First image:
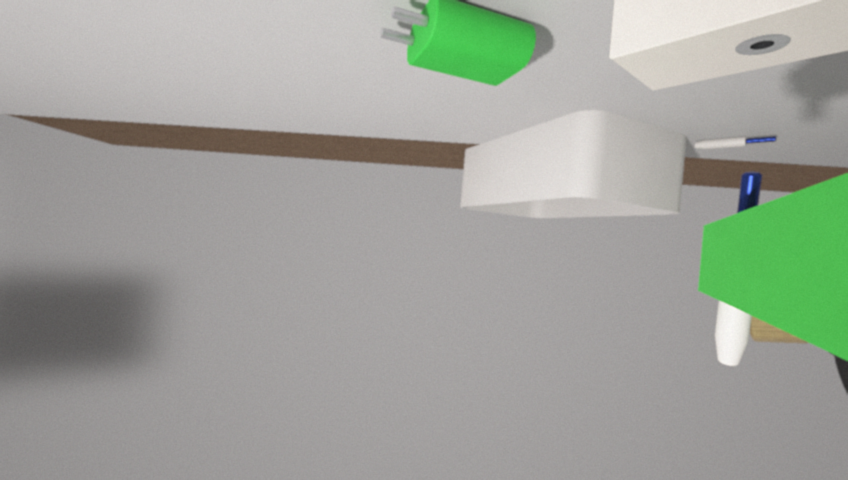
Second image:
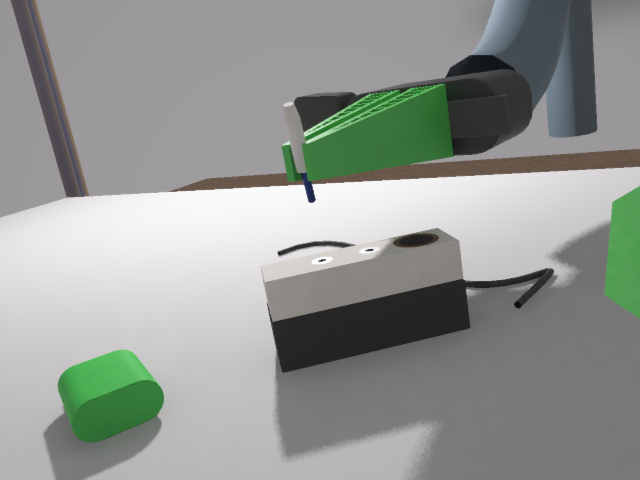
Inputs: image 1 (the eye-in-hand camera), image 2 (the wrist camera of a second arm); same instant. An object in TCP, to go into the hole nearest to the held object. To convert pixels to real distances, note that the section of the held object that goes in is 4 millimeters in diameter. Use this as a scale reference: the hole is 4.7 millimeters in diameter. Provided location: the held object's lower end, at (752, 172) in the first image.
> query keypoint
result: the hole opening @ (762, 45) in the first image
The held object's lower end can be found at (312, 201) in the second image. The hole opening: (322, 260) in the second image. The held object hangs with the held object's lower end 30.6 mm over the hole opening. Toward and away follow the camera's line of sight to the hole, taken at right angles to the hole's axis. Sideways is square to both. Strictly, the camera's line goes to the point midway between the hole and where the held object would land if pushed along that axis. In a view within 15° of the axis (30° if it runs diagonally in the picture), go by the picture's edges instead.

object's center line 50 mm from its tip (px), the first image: (728, 358)
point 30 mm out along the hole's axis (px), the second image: (311, 202)
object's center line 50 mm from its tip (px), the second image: (288, 105)
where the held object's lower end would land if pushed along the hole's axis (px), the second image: (322, 260)
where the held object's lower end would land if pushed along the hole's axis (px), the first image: (763, 45)

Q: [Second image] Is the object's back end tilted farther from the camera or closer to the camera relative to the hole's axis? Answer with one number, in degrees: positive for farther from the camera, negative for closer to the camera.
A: -18

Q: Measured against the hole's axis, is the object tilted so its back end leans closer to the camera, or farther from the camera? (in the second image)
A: closer

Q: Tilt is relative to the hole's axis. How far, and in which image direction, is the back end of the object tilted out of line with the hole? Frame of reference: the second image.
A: 3° to the left

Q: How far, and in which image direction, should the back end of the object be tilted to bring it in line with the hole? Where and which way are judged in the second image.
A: 3° to the right

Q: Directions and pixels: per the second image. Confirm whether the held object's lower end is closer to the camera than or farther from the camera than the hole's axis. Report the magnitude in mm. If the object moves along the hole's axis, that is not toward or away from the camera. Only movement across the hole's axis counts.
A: 0 mm

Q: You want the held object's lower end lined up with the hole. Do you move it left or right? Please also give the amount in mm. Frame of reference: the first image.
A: 0 mm
